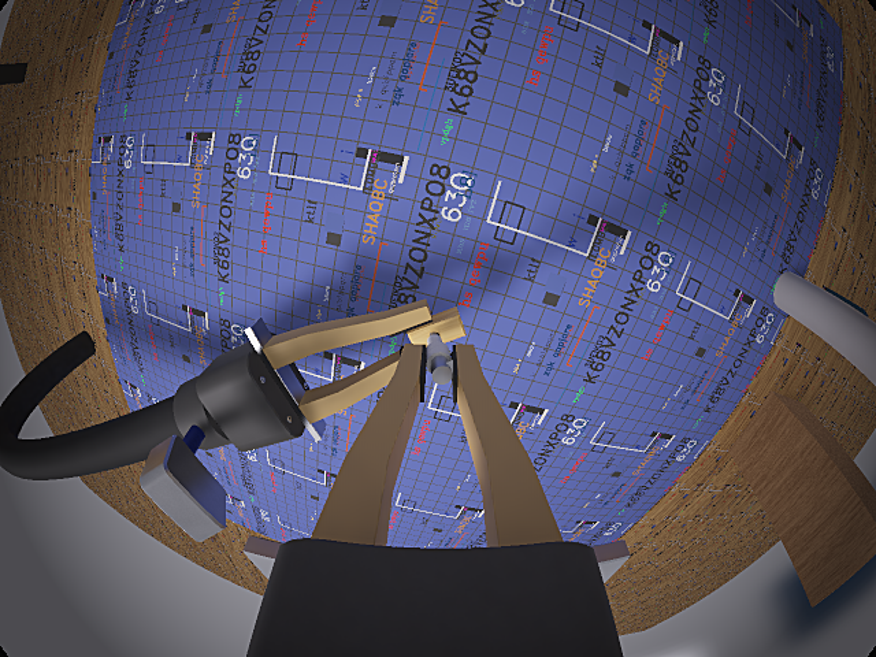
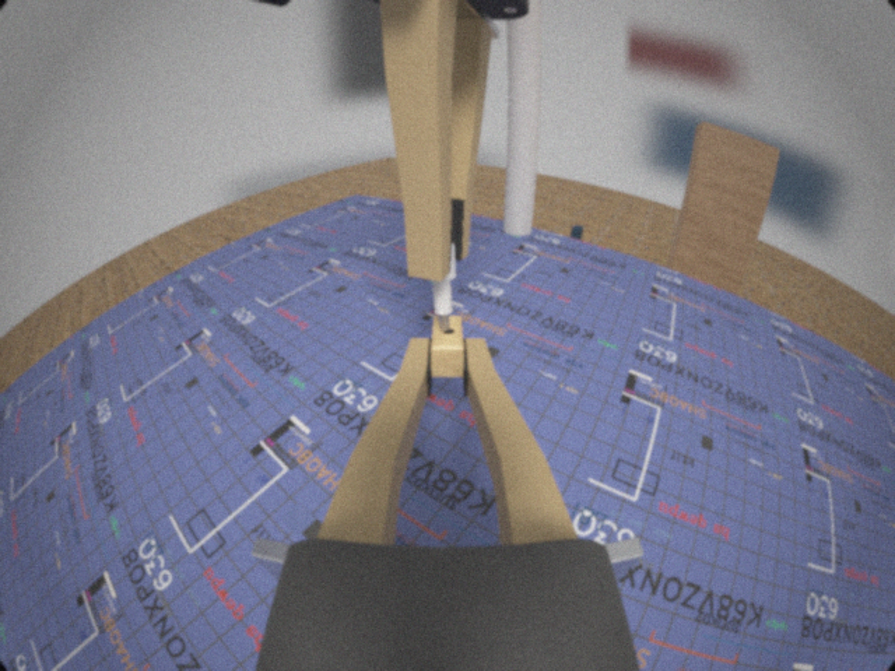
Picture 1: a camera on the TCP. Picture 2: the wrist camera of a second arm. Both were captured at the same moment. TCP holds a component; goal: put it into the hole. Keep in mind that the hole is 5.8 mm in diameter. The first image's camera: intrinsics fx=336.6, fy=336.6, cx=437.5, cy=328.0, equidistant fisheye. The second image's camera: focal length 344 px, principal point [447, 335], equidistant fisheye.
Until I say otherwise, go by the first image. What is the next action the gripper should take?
Swing the component's back end 2° left and 4° to the far side, pivoting on its tip. Move the component 1.1 mm right and 1.7 mm to the far side. Then push it straight in.
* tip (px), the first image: [433, 335]
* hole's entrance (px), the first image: [435, 336]
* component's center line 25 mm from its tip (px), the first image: [437, 352]
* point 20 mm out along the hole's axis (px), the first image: [437, 351]
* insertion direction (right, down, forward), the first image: [-0.06, -0.40, 0.92]
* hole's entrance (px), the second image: [448, 331]
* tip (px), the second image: [444, 328]
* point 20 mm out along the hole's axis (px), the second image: [448, 292]
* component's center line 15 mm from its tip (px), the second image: [442, 299]
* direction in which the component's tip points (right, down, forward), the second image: [0.06, 0.90, 0.43]
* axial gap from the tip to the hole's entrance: 1.7 mm
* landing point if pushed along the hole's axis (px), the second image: [444, 331]
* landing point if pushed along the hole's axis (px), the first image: [433, 334]

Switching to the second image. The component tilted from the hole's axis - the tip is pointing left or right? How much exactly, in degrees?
3° right

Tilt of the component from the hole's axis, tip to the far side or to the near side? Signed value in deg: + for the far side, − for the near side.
-3
